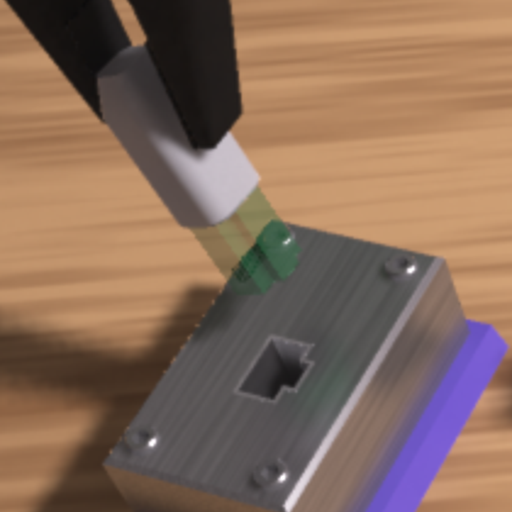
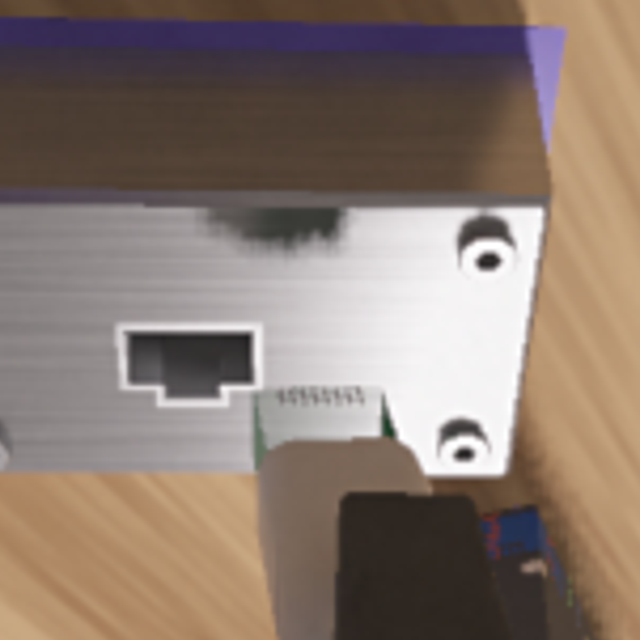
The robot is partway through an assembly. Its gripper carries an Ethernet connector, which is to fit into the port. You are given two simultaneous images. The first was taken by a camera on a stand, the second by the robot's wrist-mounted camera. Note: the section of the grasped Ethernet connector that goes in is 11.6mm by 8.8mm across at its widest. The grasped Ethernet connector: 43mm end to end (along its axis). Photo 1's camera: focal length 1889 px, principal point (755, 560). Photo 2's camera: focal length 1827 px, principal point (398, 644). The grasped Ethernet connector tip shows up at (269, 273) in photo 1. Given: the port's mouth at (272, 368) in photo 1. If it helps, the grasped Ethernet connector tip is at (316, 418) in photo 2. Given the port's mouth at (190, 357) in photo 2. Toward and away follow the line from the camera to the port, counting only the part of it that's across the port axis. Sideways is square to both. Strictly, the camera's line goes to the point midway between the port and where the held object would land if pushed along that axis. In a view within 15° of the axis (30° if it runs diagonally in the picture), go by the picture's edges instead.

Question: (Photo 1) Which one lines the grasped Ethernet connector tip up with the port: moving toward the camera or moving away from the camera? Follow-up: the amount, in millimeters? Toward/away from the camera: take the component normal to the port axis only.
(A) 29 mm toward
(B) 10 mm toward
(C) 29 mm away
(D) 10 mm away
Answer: B
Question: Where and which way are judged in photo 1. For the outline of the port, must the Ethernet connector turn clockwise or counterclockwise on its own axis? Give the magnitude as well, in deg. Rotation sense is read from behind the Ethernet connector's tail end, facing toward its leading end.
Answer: Counterclockwise, 2 degrees
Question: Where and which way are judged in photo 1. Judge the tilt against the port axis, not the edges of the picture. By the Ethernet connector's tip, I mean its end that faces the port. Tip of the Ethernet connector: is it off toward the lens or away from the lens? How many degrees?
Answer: Toward the lens, 18°
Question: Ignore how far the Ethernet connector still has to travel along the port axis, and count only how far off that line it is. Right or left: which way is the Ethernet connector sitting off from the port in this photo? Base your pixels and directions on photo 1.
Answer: right
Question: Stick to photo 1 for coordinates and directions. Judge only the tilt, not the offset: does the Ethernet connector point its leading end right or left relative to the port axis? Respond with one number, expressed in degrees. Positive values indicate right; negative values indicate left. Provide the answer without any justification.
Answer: 9
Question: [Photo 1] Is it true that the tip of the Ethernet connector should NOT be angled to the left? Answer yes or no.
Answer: no
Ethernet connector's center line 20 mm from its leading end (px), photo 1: (204, 178)
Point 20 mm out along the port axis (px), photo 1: (235, 290)
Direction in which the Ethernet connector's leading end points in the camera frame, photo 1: [0.37, 0.68, 0.63]
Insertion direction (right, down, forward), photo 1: [0.10, 0.56, 0.82]
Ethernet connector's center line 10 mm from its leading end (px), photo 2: (330, 470)
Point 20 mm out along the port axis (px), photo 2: (187, 517)
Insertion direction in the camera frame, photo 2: [-0.05, -0.80, 0.60]
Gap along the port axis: 11 mm
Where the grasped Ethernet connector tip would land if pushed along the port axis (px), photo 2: (313, 333)
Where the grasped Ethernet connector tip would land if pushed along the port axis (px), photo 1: (289, 315)
